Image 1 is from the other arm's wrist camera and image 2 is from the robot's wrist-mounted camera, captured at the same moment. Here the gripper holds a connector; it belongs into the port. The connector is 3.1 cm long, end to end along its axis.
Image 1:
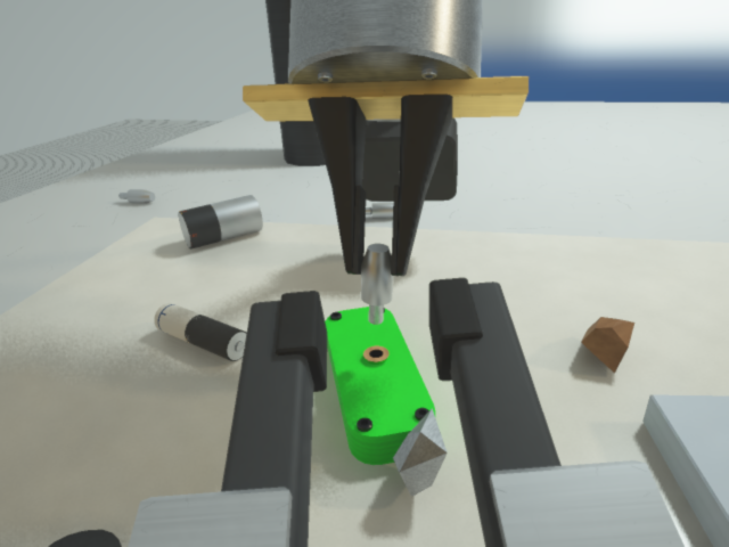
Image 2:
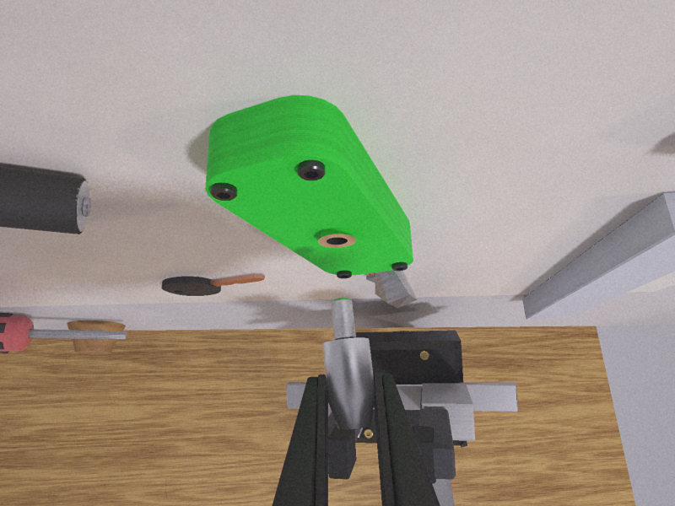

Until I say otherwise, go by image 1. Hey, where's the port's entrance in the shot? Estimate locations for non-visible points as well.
(376, 353)
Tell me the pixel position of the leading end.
(375, 322)
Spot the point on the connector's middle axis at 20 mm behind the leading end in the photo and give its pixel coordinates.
(377, 275)
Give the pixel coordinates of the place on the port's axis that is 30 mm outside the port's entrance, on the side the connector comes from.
(373, 287)
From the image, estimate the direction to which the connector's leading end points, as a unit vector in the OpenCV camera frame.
[-0.02, 0.88, 0.48]
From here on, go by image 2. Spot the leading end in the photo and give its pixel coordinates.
(341, 299)
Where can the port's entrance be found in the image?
(337, 241)
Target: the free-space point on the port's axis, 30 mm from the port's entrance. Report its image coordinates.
(340, 355)
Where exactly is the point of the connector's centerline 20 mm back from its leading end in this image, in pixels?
(349, 378)
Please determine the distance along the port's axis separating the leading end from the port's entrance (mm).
15.7 mm
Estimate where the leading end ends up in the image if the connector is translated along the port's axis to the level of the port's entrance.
(339, 242)
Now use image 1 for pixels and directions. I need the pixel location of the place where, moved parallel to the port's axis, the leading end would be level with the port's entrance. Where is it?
(377, 355)
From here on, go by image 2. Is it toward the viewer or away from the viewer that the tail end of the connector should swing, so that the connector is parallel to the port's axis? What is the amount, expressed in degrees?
0°
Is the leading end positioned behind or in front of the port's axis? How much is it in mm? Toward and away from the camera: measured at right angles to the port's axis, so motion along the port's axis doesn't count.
behind, 1.1 mm
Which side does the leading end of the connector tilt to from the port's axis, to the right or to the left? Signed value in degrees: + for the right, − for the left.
-4
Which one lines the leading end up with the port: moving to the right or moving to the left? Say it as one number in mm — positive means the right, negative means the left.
-0.5
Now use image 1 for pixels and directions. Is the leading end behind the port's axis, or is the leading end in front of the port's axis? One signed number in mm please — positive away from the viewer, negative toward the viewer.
-1.2
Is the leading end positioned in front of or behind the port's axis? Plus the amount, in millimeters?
in front, 1.2 mm
